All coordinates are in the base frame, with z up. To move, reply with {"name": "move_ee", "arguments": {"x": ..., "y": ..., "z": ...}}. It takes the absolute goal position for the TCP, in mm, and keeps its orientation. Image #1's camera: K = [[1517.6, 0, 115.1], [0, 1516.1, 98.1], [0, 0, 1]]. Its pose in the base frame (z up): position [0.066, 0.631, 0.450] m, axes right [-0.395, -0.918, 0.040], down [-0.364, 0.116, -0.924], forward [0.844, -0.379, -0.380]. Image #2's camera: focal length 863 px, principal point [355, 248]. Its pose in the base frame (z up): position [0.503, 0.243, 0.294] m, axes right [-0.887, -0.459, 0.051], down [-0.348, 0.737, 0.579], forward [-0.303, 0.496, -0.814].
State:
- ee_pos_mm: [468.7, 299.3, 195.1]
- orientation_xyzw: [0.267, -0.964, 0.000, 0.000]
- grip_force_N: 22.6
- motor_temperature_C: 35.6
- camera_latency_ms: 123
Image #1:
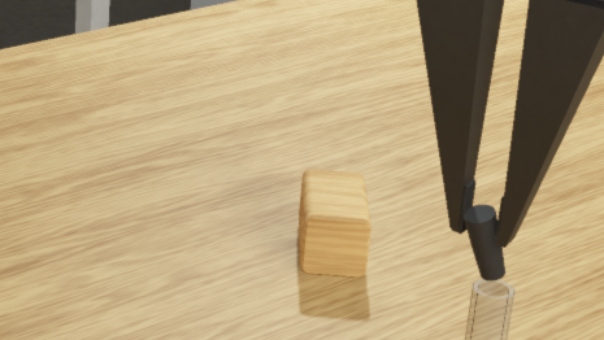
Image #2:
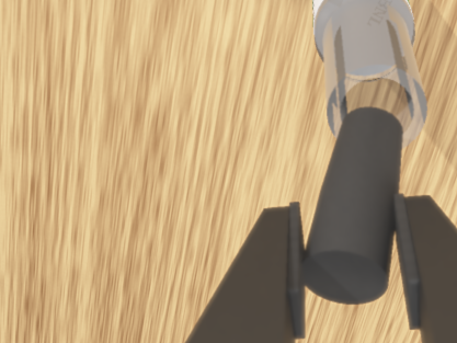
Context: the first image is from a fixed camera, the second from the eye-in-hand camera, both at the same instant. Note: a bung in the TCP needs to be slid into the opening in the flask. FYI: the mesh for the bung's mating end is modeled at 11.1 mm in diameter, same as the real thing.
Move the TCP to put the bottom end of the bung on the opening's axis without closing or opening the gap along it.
{"name": "move_ee", "arguments": {"x": 467.6, "y": 298.8, "z": 195.1}}
